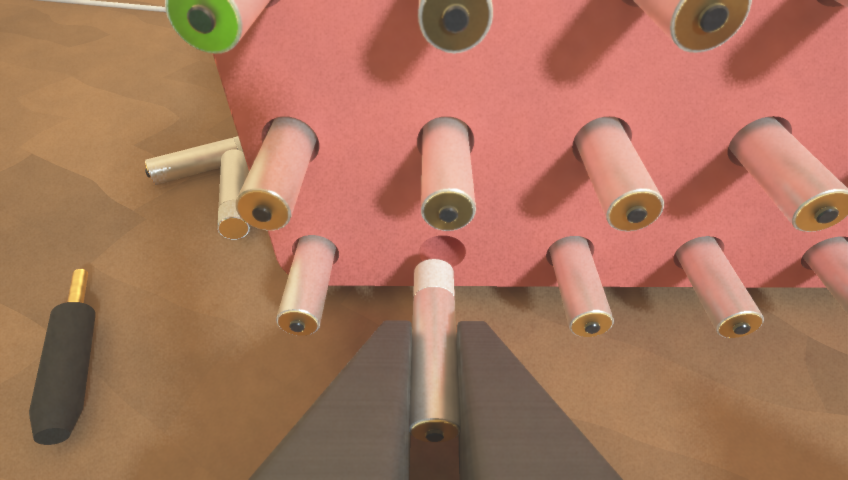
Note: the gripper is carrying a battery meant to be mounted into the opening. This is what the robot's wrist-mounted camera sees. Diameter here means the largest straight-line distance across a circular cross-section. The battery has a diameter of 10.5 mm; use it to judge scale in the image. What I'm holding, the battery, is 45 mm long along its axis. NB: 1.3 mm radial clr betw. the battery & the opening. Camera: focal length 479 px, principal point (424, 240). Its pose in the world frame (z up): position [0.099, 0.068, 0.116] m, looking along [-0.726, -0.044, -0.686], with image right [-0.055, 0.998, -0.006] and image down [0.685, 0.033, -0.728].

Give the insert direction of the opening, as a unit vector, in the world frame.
[-1.00, -0.04, 0.00]

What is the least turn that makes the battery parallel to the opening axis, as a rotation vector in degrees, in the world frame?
[0, 0, 0]

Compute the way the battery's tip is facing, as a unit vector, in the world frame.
[-1.00, -0.04, 0.00]

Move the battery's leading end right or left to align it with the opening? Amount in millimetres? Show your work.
Tip at (433, 271), opening at (442, 252)
Gap along the axis ≈ 7.2 mm
Pushed straight in, it lands at (433, 252)
Its miss has a component of 8.7 px left
Scale that way ≈ 3.59 px/mm
Offset = 8.7 / 3.59 = 2.4 mm
=> Right, 2.4 mm

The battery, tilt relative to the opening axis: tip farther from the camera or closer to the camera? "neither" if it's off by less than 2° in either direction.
neither

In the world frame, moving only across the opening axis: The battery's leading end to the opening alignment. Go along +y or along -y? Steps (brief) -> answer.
Move right ≈ 2.4 mm, along [-0.04, 1.00, 0.02]
Move farther from the camera ≈ 0.0 mm, along [0.00, 0.02, -1.00]
y: 2.4 × 1.0 + 0.0 × 0.02 = 2.4 mm
=> +y

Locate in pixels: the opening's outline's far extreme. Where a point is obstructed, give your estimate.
(442, 268)

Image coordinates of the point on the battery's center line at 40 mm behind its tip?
(434, 413)

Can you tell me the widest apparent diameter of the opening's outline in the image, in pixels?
47 px

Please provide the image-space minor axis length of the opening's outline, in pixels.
33 px

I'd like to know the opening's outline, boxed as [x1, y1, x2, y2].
[419, 235, 465, 268]

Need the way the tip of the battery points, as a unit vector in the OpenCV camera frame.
[0.01, -0.69, 0.73]

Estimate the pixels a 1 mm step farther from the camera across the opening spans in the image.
2.5

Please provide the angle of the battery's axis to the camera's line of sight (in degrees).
47°

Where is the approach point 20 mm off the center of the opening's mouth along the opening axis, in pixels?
(443, 309)

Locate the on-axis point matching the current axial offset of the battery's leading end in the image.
(442, 271)
